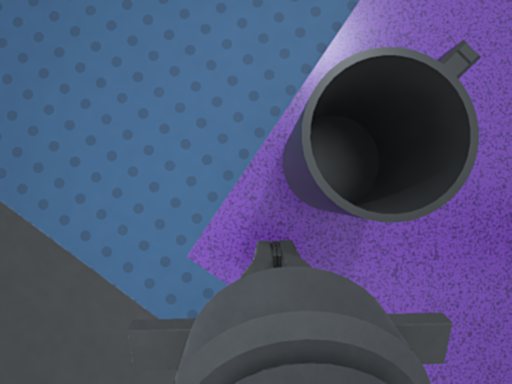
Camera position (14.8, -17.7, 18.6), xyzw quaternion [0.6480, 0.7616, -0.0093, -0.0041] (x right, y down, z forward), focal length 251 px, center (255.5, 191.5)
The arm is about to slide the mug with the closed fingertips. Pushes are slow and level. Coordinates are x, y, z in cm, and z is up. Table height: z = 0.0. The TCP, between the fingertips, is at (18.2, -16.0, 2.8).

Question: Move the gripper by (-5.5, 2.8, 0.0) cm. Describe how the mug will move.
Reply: It slides along with almost no turn.

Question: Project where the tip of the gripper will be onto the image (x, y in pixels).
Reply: (332, 174)

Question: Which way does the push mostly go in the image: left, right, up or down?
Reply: up

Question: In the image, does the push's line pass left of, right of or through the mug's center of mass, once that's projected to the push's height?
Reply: Through it

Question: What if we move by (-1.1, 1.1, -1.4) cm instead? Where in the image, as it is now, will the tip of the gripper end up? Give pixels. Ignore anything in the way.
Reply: (292, 236)
